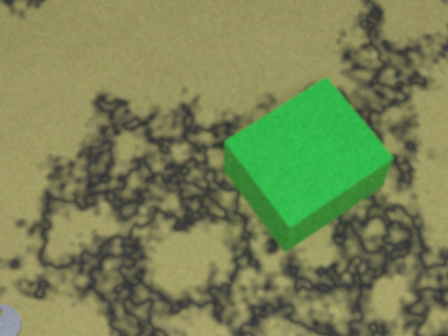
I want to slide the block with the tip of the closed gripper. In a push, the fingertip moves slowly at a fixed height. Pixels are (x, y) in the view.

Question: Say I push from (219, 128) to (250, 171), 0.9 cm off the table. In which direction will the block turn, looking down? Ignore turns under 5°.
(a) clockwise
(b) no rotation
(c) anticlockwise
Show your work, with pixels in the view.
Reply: In the view, it goes mostly down.
The center of mass is at (305, 164). Projected to the push's height, it's at (304, 172).
The push's line passes left of the center of mass.
Pushing down, left of the center of mass, turns it counterclockwise.
Answer: c
